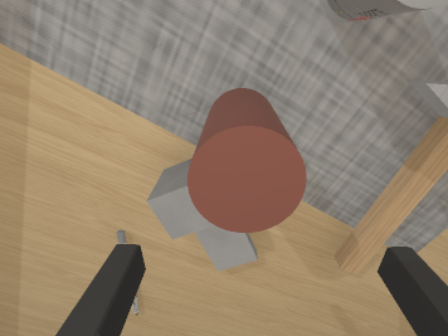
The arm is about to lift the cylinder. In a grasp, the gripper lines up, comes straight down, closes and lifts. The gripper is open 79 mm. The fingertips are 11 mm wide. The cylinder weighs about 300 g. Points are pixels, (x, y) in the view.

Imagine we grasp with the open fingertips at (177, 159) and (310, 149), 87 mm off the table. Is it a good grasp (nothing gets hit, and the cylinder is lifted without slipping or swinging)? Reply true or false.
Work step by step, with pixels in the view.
Way in: clear.
The fingers overlap it by 30 mm from their tips.
Width at the pads: 59 mm
Once gripped, the pads press on it head-on.
Weight: about 300 g
Center of mass: (243, 147), 5 mm horizontally from the middle of where it's gripped
The pads can hold that.
Answer: true
